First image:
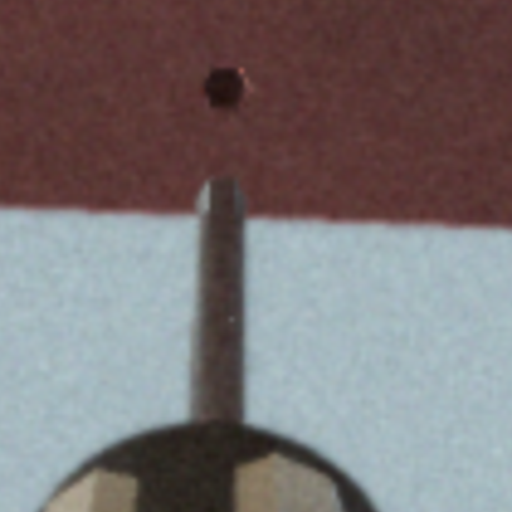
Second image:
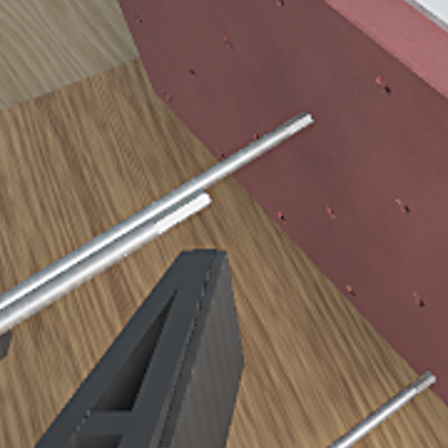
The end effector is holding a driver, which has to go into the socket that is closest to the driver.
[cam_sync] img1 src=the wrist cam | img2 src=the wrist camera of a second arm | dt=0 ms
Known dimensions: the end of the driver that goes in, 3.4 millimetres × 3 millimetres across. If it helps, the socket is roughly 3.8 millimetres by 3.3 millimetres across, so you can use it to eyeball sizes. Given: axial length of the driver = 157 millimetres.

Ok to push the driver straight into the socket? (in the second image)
Yes. It's lined up and straight, so slide it straight in.
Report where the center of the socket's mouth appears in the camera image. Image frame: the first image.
(225, 88)
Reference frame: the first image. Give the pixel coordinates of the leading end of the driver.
(222, 196)
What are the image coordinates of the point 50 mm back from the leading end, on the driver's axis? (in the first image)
(216, 400)
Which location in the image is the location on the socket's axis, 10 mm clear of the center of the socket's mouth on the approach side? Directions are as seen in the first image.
(224, 114)
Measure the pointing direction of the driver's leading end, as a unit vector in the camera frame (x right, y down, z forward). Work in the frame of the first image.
[-0.07, -0.37, 0.93]
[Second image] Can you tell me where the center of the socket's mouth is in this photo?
(383, 85)
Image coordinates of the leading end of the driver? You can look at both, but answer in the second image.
(206, 195)
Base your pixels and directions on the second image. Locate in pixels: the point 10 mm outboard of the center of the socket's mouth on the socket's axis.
(340, 112)
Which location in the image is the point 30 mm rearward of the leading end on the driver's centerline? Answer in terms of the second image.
(45, 294)
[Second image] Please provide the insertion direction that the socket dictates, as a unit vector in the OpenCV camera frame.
[0.78, -0.51, 0.37]
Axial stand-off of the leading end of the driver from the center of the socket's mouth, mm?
38.2 mm
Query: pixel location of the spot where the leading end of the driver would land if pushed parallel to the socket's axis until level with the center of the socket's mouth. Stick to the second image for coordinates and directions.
(383, 85)
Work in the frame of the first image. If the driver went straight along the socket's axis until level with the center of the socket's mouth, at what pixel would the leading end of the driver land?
(225, 88)
